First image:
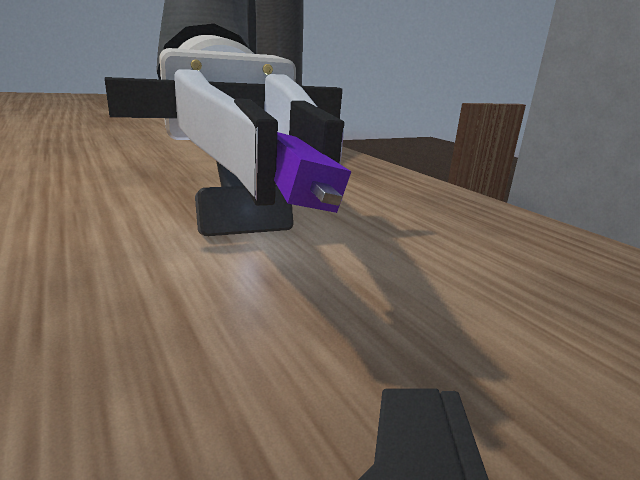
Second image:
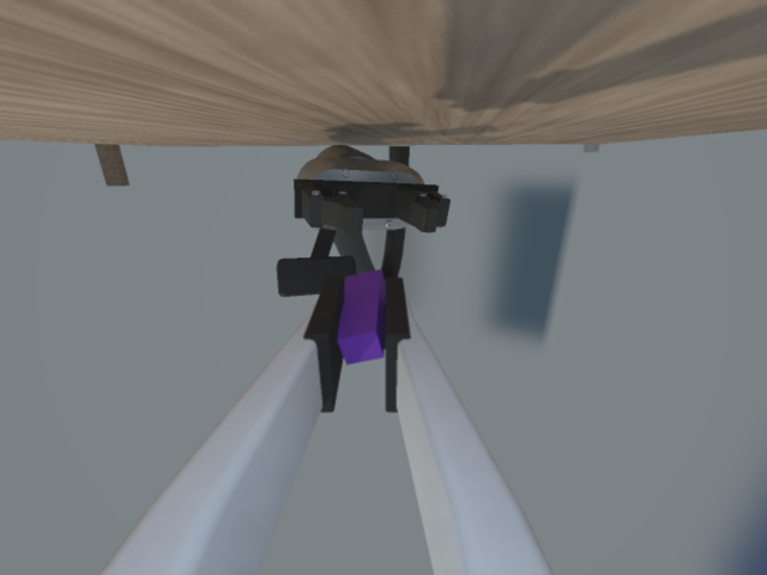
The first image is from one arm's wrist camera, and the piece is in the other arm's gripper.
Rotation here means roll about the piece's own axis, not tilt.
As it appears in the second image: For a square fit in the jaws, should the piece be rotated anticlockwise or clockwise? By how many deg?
Clockwise, 14°
